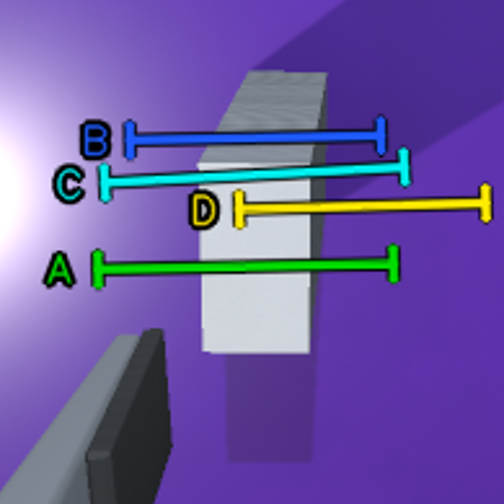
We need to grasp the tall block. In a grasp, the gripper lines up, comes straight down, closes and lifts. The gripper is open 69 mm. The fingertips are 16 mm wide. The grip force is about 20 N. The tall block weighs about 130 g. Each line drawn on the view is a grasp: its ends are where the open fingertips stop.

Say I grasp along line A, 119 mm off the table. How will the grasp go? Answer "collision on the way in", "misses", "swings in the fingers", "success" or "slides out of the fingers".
misses
